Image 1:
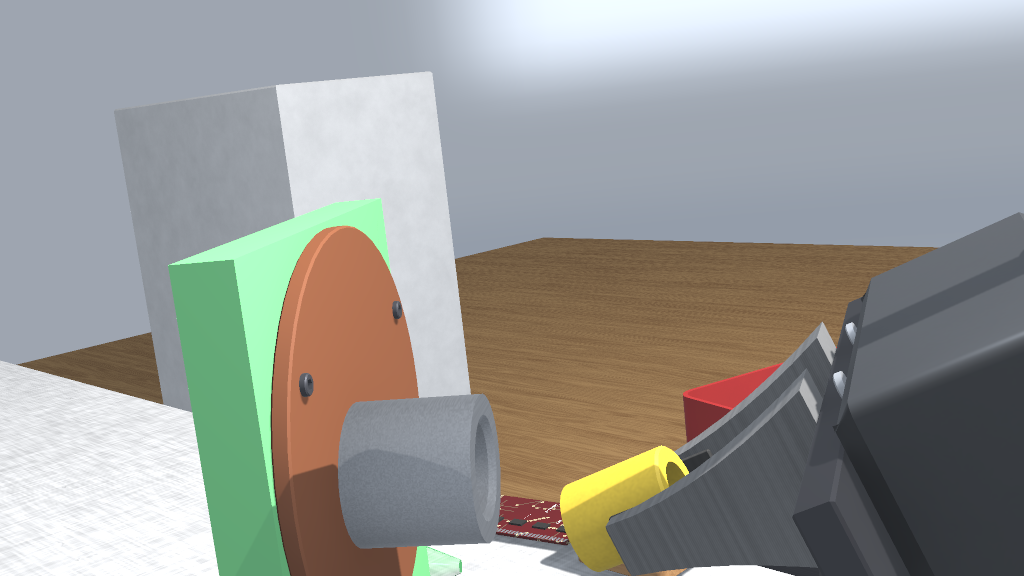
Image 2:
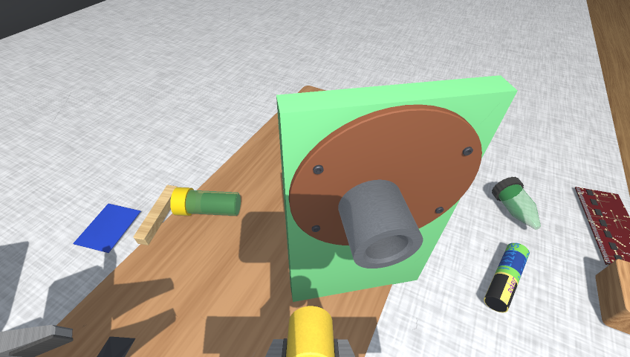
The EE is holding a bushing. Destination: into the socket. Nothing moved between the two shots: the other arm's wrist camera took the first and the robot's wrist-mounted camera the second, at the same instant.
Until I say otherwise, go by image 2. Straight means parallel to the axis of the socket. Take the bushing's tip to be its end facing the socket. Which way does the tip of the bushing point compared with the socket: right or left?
Right

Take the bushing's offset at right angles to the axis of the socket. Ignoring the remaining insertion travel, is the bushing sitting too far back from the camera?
No.

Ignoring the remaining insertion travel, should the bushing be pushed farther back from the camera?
Yes.

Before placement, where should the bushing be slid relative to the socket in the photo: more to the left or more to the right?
It should be slid more to the right.

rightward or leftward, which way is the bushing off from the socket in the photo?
leftward

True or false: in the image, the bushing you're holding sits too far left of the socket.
True

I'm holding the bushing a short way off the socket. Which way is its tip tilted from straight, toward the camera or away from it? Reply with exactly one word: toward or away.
away
